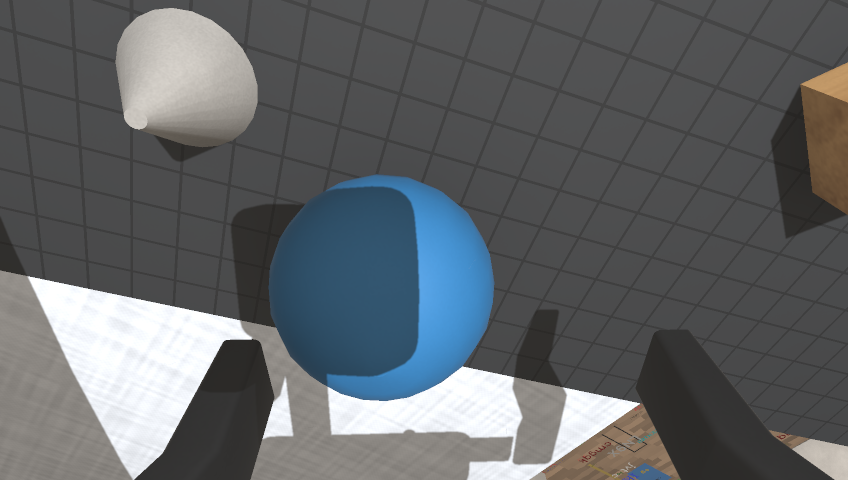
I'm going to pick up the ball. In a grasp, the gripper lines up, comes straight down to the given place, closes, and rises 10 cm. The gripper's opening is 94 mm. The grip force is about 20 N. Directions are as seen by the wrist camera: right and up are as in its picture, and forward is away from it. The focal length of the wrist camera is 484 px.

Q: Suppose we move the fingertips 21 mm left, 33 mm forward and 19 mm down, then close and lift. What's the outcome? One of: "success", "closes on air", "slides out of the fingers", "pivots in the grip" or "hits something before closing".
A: slides out of the fingers

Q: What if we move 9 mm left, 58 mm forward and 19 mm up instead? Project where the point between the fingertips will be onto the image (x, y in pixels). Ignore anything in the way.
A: [421, 273]

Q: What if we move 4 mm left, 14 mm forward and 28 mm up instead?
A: [440, 251]

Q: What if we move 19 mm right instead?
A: [532, 366]

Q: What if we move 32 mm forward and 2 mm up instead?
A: [450, 334]
